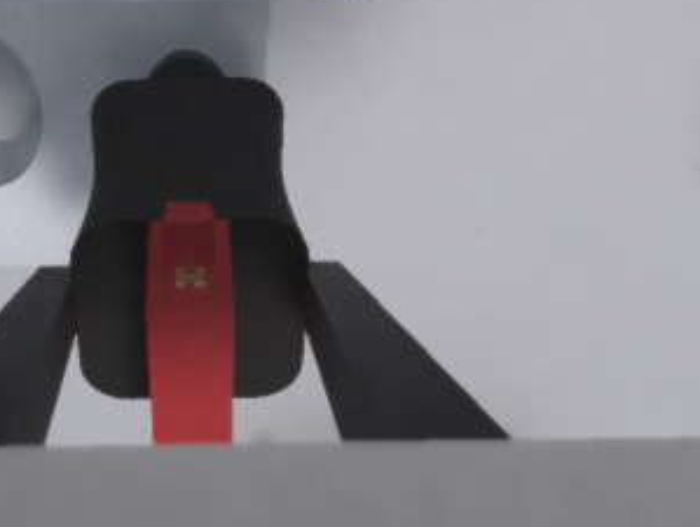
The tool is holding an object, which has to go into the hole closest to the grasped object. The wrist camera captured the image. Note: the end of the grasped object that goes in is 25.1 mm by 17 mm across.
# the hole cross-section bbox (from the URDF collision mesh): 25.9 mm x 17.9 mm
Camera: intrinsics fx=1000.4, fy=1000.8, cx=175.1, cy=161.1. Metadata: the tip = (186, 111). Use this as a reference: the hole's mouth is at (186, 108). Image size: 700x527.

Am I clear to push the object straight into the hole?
Yes. It's lined up and straight, so slide it straight in.
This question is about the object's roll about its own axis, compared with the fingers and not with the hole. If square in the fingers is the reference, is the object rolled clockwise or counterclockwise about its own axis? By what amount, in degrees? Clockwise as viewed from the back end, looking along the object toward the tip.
0 degrees
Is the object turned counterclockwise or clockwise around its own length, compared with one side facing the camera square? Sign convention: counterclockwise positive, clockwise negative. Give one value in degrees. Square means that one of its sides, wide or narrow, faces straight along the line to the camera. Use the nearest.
0
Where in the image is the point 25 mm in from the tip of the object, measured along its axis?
(188, 183)
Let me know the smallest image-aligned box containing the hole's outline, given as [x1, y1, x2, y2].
[141, 50, 231, 163]
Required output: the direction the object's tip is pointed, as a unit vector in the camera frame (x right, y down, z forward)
[0.00, -0.55, 0.84]
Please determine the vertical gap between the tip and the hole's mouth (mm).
1.1
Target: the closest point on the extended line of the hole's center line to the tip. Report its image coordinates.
(186, 111)
